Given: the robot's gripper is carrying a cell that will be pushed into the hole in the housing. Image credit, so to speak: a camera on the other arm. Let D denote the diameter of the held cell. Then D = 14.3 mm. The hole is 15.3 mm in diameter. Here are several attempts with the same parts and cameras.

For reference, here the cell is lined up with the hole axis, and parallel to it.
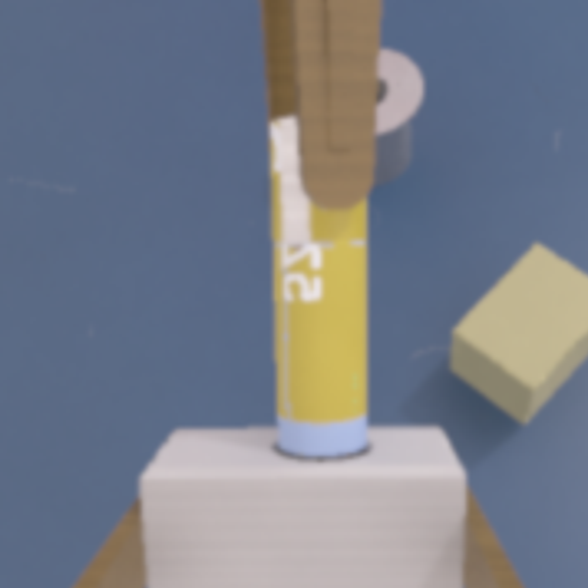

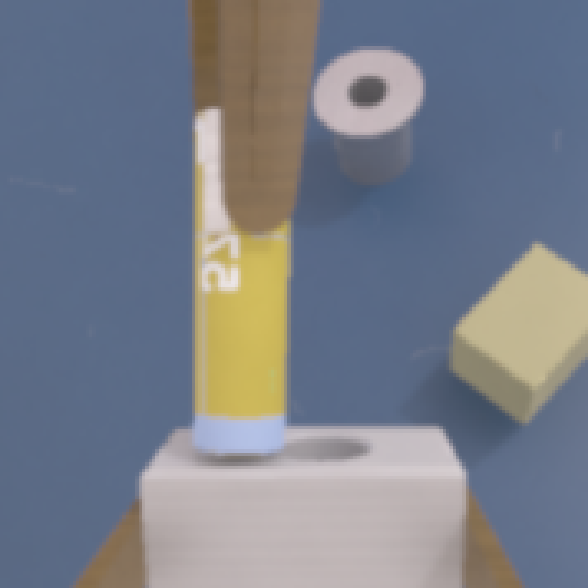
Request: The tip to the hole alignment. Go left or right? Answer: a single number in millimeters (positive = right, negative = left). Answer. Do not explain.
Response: 13.4
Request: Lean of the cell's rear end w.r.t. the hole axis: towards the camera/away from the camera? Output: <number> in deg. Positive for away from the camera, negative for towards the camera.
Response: 6
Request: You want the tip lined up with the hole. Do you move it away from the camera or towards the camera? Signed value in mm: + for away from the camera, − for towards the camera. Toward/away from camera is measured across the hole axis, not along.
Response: 3.8
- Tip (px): [239, 447]
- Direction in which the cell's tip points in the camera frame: [-0.02, 0.99, 0.14]

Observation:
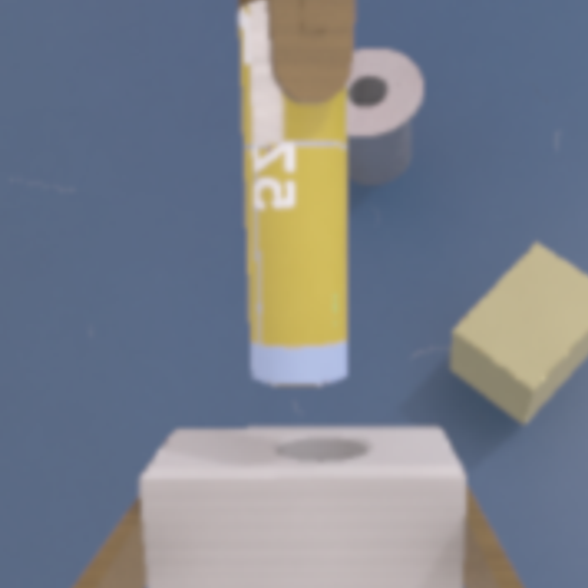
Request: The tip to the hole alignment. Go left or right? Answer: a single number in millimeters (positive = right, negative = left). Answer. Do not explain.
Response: 3.4
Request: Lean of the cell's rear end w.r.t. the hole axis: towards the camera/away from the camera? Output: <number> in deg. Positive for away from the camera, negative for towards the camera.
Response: 0
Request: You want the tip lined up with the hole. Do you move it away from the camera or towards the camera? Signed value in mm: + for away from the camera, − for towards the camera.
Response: 8.2
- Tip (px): [299, 376]
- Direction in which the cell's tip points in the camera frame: [0.02, 0.97, 0.25]

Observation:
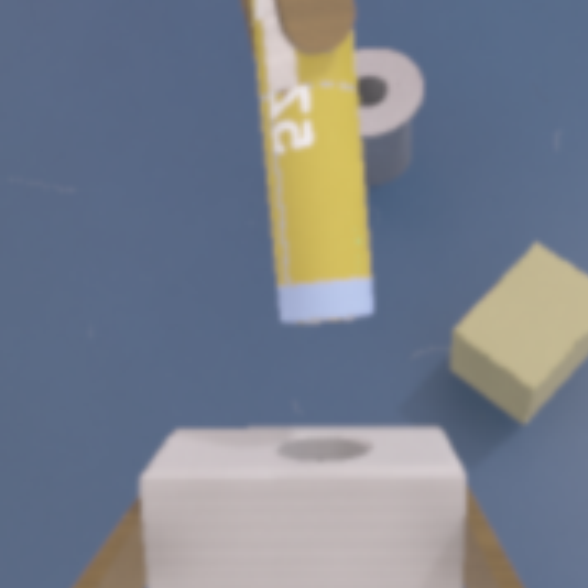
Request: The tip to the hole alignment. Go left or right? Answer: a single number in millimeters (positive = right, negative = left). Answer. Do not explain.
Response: -1.0
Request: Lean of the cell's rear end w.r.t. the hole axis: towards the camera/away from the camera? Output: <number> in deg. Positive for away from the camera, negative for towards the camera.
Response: 5
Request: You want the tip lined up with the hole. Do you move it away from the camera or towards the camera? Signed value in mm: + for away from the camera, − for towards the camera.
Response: 2.5
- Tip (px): [327, 318]
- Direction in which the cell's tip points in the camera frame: [0.09, 0.98, 0.17]

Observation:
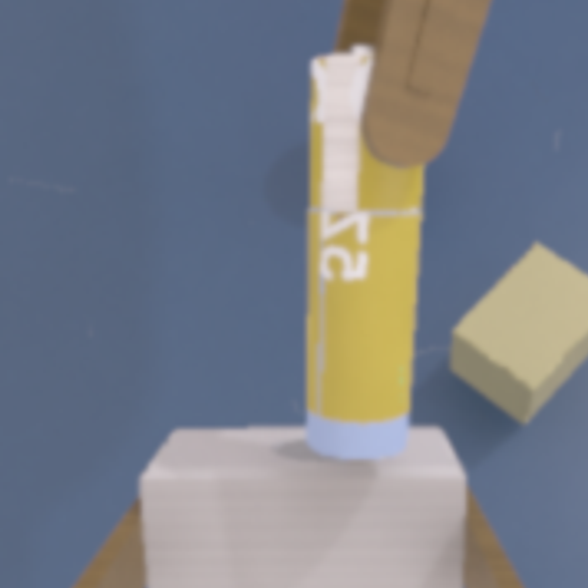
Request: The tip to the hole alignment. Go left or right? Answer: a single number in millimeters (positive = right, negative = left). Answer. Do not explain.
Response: -5.2
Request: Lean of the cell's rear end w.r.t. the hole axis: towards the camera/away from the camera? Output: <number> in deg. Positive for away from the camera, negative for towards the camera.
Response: -5
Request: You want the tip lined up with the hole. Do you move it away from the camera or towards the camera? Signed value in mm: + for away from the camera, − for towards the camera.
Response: 15.9
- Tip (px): [356, 443]
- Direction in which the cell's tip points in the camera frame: [-0.01, 0.94, 0.33]

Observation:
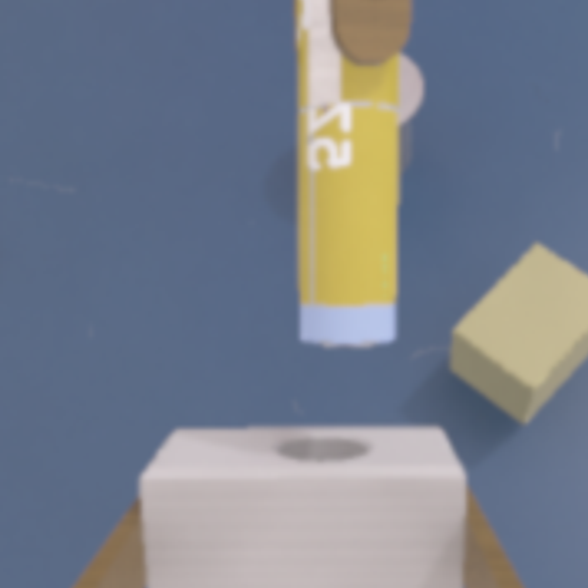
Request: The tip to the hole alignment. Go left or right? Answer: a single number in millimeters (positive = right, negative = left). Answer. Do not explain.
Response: -4.0
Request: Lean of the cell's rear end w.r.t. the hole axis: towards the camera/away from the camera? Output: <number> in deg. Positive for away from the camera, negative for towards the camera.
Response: 3
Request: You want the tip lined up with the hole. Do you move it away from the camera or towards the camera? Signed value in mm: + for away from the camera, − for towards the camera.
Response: 5.3
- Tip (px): [347, 340]
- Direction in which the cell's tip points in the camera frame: [0.01, 0.98, 0.21]
